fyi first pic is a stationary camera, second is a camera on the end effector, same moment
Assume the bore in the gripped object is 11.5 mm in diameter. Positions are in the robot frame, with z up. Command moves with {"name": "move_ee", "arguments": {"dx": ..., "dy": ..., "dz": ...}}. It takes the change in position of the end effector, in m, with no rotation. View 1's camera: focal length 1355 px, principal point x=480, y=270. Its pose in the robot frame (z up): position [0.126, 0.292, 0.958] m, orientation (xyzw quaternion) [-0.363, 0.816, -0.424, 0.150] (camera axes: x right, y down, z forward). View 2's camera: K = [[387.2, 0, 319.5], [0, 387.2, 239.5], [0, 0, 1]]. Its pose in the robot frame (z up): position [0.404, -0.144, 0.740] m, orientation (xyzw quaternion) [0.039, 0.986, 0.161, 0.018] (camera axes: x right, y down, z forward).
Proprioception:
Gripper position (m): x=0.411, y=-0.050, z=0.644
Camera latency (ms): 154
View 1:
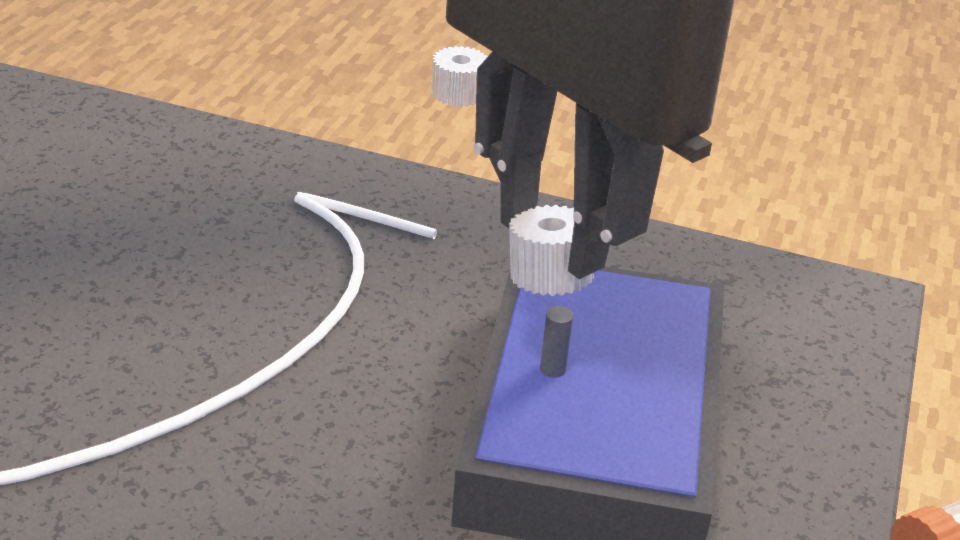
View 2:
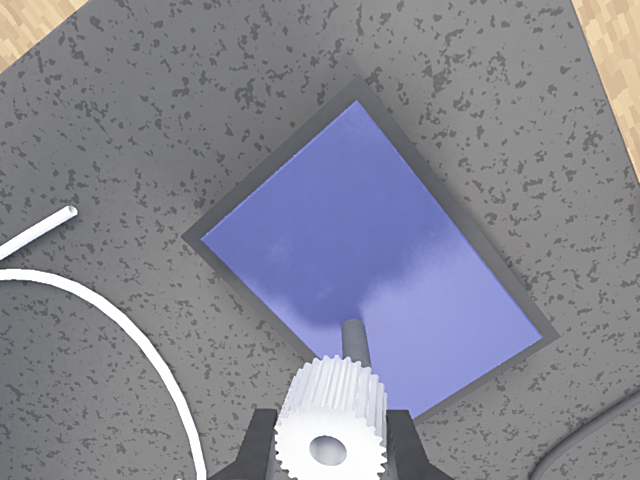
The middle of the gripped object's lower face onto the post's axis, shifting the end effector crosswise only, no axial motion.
{"name": "move_ee", "arguments": {"dx": -0.008, "dy": 0.001, "dz": 0.000}}

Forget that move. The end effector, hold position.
{"name": "move_ee", "arguments": {"dx": 0.000, "dy": 0.000, "dz": 0.000}}
